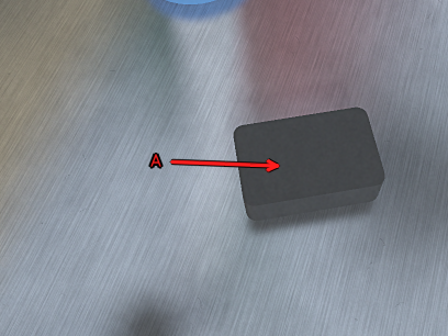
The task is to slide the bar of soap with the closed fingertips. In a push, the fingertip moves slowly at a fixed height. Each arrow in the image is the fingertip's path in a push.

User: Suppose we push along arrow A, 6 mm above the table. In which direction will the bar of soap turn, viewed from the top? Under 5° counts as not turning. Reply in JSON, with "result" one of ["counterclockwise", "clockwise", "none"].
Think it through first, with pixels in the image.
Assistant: The push goes from (172, 161) to (276, 165).
In the image, it goes mostly right.
The center of mass is at (306, 163). Projected to the push's height, it's at (306, 168).
The push's line passes through the center of mass.
Pushing right, through the center of mass, slides it with almost no turn.
Answer: {"result": "none"}
